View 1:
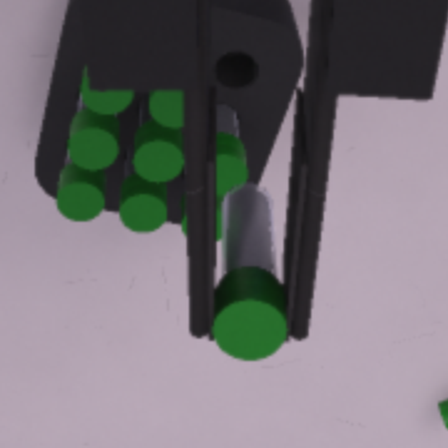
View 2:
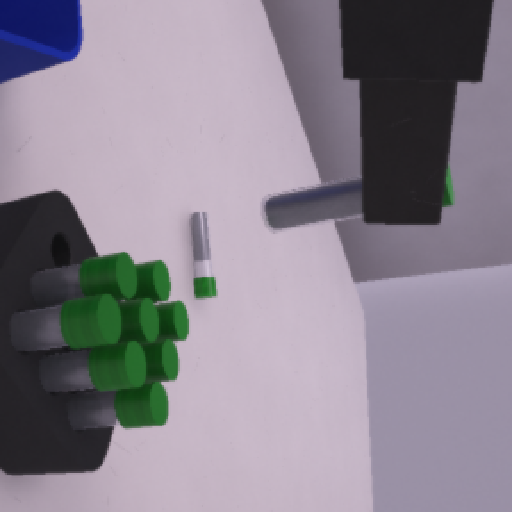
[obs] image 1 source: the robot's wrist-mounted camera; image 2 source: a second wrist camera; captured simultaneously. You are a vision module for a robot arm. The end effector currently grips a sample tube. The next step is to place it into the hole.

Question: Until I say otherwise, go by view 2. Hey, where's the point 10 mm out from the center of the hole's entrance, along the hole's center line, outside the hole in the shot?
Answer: (92, 246)

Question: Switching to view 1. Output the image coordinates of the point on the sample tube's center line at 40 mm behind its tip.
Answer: (249, 313)

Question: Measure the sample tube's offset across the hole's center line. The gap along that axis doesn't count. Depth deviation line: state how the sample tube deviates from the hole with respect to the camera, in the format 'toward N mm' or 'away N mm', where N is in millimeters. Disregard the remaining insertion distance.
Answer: toward 1.7 mm

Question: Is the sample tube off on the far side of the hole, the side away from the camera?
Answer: No

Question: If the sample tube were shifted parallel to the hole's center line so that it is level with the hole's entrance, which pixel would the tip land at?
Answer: (231, 66)

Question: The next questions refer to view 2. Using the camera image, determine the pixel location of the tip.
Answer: (268, 214)

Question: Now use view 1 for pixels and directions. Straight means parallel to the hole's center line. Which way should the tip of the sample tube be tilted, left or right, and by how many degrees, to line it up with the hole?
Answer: Left, 2.5 degrees

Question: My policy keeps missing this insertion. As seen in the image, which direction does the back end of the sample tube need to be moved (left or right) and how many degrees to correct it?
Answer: Right, 2.5 degrees

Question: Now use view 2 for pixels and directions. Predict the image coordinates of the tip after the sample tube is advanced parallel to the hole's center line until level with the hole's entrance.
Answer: (58, 252)

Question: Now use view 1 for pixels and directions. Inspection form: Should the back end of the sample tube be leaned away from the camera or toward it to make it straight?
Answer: The back end should be leaned 8.4° away from the camera.

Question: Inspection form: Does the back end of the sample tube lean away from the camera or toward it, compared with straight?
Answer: The back end leans 8.4° toward the camera.

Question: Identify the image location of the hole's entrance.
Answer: (235, 71)

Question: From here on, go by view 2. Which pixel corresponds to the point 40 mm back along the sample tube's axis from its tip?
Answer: (427, 184)

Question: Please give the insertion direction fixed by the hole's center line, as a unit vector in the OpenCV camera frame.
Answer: [-0.99, 0.11, 0.12]

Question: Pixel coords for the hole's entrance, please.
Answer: (62, 252)

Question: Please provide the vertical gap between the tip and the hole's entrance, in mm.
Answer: 60.8 mm

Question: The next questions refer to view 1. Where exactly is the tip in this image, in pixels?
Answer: (247, 202)

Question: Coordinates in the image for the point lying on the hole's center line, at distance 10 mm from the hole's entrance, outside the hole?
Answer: (238, 89)

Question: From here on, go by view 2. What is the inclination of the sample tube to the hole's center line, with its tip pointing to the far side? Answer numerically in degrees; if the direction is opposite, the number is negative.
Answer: +8.4
